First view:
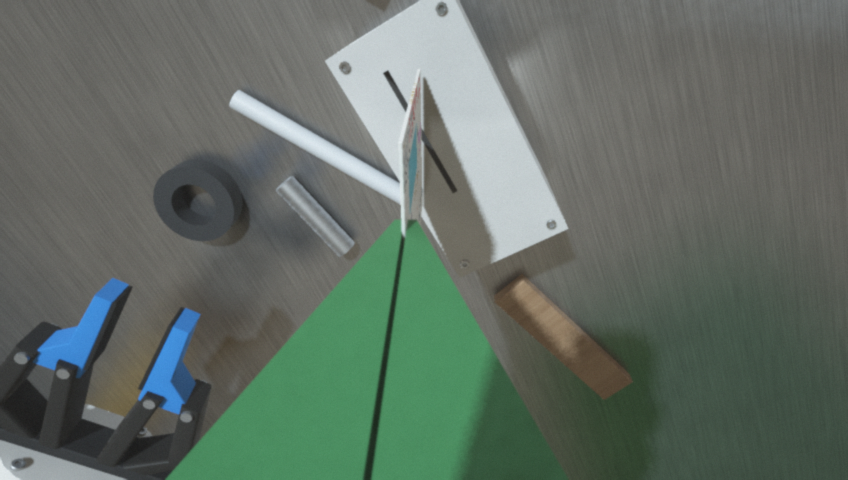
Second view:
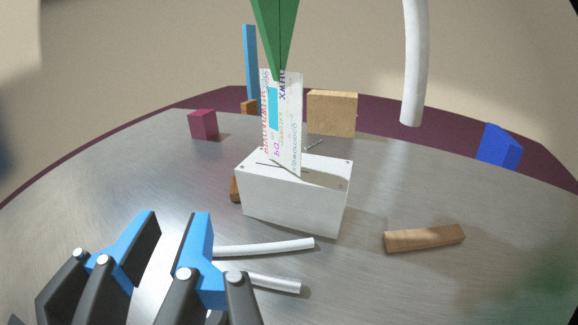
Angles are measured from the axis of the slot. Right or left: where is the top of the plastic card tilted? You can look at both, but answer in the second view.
right
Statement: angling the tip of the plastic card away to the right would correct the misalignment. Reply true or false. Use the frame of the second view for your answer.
true
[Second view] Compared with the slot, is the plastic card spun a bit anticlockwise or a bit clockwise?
clockwise
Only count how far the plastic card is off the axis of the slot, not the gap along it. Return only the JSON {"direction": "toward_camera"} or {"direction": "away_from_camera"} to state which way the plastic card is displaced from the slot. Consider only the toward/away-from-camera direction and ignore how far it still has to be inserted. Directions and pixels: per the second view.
{"direction": "toward_camera"}
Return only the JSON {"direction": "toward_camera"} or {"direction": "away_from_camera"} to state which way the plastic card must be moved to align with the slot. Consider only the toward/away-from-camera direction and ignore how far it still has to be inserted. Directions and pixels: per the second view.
{"direction": "away_from_camera"}
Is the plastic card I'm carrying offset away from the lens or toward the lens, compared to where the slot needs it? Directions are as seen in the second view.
It's offset toward the lens.
